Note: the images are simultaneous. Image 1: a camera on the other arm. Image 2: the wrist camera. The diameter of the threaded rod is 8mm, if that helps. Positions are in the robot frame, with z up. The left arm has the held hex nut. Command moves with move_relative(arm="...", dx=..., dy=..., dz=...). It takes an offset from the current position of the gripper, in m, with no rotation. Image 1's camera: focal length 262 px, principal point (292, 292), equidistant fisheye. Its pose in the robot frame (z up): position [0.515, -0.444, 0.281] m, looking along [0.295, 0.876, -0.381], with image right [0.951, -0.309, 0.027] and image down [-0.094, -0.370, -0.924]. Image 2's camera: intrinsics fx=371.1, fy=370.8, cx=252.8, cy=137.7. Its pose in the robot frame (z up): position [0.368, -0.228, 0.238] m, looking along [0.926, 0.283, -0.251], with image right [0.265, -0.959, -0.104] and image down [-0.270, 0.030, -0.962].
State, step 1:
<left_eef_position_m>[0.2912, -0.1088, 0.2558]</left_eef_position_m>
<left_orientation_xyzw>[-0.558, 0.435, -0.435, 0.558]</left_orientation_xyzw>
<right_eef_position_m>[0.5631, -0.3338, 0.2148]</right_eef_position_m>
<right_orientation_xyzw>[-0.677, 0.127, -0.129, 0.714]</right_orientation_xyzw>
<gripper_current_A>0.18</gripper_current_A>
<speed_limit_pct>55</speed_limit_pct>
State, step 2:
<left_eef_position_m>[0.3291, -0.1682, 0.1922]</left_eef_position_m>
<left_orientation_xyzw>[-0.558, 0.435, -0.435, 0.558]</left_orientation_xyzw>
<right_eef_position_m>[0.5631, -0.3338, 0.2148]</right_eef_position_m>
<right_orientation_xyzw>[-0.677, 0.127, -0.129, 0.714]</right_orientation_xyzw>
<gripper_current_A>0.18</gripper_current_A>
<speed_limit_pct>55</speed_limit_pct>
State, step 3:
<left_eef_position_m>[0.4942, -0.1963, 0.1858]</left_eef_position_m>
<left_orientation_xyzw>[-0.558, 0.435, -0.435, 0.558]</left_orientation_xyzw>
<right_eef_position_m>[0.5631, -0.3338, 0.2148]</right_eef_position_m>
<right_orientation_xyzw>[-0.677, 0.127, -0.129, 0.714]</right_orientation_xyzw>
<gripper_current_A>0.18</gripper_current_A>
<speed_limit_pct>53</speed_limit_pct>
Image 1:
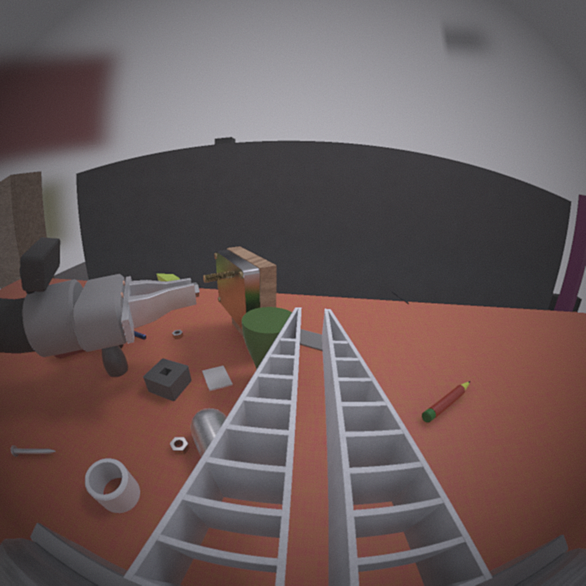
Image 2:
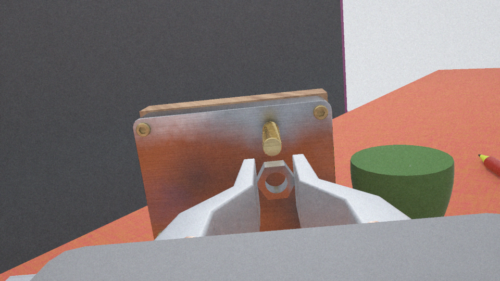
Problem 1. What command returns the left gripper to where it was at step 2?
move_relative(arm="left", dx=-0.1651, dy=0.0281, dz=0.0064)
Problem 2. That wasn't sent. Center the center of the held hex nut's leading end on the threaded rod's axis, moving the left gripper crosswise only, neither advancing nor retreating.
move_relative(arm="left", dx=0.0000, dy=0.0000, dz=0.0096)
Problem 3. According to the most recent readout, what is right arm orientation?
[-0.677, 0.127, -0.129, 0.714]
